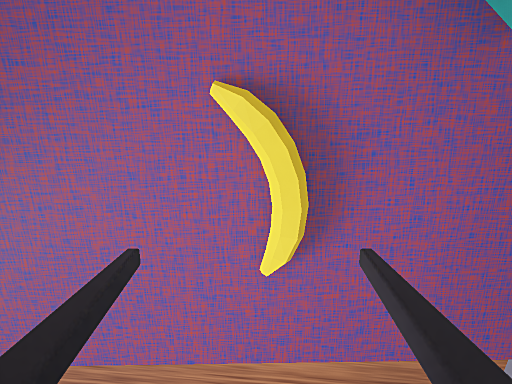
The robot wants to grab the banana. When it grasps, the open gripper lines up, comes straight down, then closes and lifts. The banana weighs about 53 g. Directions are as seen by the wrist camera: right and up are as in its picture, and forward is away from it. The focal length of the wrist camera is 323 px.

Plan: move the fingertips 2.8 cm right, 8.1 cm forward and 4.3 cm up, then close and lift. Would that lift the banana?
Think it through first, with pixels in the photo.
Open fingertips: [218, 174] and [362, 174]
Their height above the table: 0.8 cm
Way in: clear.
The fingers overlap it by 1.5 cm from their tips.
Width at the pads: 2.8 cm
Once gripped, the pads press on it about 10° from head-on.
Weight: about 53 g
Center of mass: [275, 180], 0.9 cm horizontally from the middle of where it's gripped
The pads can hold that.
Answer: Yes

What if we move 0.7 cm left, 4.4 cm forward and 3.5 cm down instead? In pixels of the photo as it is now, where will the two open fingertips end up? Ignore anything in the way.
[153, 299] and [324, 299]

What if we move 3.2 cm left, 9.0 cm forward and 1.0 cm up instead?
[140, 219] and [278, 219]
